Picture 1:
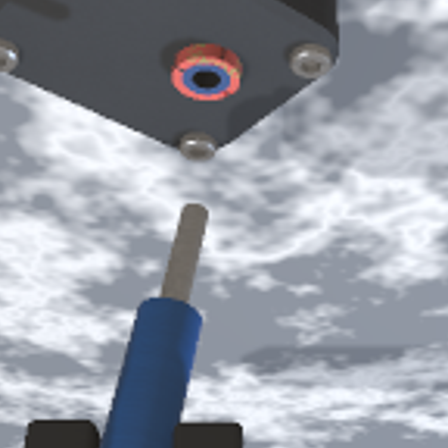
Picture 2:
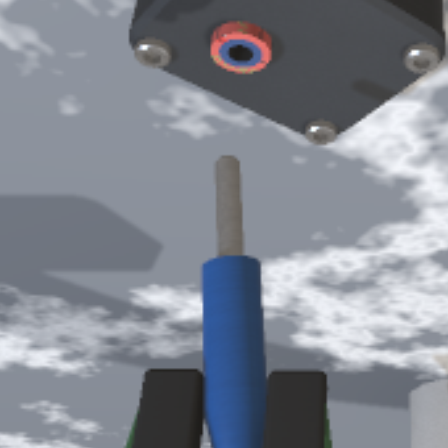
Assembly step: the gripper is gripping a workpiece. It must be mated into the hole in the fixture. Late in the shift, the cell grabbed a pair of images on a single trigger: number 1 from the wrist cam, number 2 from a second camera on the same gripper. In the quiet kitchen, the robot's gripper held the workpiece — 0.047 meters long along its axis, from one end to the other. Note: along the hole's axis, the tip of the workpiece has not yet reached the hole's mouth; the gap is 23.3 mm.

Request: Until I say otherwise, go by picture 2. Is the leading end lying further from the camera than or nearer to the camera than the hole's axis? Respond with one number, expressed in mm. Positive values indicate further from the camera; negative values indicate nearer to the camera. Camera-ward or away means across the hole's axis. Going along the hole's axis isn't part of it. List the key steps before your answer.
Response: Picture 2: leading end at [227, 159], hole at [240, 53]
Picture 1: leading end at [196, 209], hole at [206, 79]
Let g be the gap along the axis, d the offset away from picture 2's camera, and s the offset to the right in picture 2
s ≈ 0.0 mm
In picture 2 it looks 17.2 mm out along the axis: 0.76 g + 0.65 d = 17.2
In picture 1 it looks 18.7 mm out along the axis: 0.78 g - 0.62 d - 0.06 s = 18.7
Solving: g = 23.3 mm, d = -0.8 mm
=> -0.8
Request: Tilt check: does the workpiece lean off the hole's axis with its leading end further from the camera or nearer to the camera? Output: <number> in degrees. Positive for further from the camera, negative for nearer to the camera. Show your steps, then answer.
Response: If it were straight, the workpiece would be seen about 57° from end-on
It's seen about 63° from end-on
Its back end leans 63 - 57 = 6° further from the camera, so its leading end points nearer to the camera
=> -6
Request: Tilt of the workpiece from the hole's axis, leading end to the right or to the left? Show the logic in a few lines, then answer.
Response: Leading end at [227, 159]
30 mm back along its center line: [234, 345]
If it were straight, that would be at [204, 338]
The difference has a component of 30.8 px to the right
At about 7.15 px/mm, that's 30.8 / 7.15 = 4.3 mm
Its back end leans asin(4.3 / 30) = 8° that way, so its leading end points to the left
=> Left
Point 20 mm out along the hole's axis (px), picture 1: [198, 186]
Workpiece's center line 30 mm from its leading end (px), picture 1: [149, 399]
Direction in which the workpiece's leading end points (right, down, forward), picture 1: [0.13, -0.71, 0.70]
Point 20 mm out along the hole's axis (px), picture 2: [228, 145]
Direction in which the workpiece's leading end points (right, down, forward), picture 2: [-0.12, -0.86, 0.50]
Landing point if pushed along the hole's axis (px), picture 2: [241, 50]
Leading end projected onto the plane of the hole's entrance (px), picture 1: [205, 82]
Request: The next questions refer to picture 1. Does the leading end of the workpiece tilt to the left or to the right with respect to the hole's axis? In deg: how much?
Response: Right, 8°
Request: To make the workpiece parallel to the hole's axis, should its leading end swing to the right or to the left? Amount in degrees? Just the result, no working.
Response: Left, 8°
